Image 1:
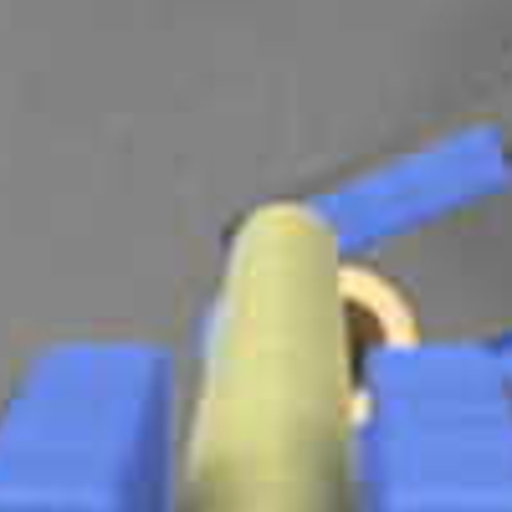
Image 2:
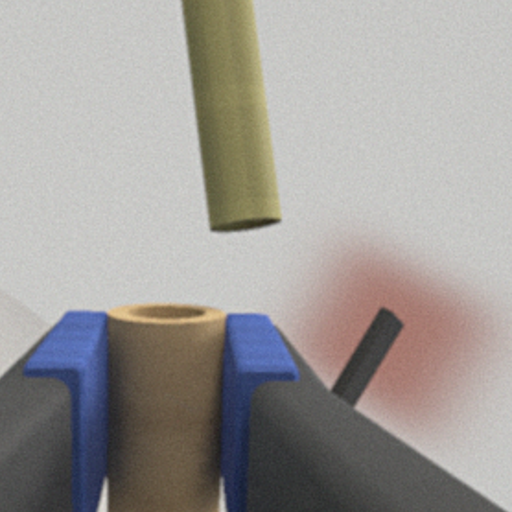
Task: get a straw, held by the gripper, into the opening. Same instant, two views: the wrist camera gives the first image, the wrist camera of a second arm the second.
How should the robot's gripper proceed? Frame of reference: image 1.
Swing the straw's back end 8 degrees right and 12 degrees up in the image, pivoting on its tip. Move the straw 6.9 mm right and 8.6 mm down in the image. Then guide it straight in.

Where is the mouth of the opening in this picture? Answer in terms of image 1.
(337, 347)

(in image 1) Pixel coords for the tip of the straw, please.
(285, 256)

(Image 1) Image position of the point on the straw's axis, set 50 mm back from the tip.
(278, 372)

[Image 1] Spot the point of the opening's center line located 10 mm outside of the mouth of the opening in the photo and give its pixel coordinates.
(354, 346)

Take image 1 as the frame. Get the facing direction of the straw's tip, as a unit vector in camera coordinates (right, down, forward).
[0.02, -0.21, 0.98]

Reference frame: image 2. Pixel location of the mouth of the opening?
(166, 312)

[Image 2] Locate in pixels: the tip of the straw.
(245, 225)

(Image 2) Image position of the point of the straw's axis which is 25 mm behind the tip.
(223, 49)

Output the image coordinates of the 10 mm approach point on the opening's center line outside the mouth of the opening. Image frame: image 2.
(167, 238)

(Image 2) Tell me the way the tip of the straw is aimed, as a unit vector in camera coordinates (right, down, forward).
[0.12, 0.99, -0.07]

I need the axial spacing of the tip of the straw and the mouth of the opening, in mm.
11.8 mm

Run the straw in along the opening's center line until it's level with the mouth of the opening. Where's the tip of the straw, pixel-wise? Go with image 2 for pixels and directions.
(243, 310)

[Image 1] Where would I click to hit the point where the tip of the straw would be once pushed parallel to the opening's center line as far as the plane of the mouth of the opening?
(269, 262)

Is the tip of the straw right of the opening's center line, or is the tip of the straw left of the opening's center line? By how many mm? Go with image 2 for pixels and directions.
right, 10.6 mm
